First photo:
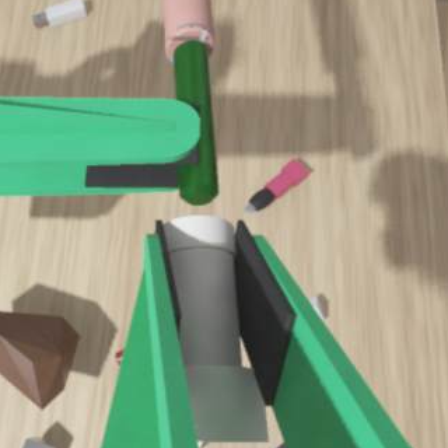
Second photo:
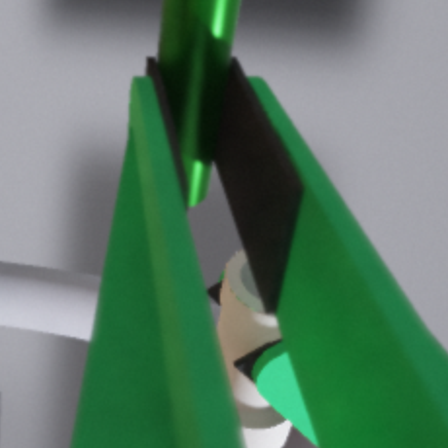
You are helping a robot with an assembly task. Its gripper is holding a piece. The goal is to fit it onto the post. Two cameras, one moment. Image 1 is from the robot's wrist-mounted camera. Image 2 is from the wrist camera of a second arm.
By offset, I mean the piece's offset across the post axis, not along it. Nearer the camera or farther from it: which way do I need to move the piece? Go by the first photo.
Farther from it.
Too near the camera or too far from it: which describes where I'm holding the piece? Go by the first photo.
Too near the camera.
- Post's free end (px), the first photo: (199, 199)
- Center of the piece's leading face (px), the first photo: (194, 231)
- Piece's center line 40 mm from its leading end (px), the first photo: (203, 395)
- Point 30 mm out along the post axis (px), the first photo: (205, 291)
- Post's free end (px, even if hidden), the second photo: (175, 193)
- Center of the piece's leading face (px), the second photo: (272, 279)
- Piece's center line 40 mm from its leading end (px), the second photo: (242, 389)
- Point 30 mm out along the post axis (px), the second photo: (162, 294)
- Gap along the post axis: 2.1 cm
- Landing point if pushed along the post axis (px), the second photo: (292, 206)
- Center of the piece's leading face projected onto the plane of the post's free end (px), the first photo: (190, 161)
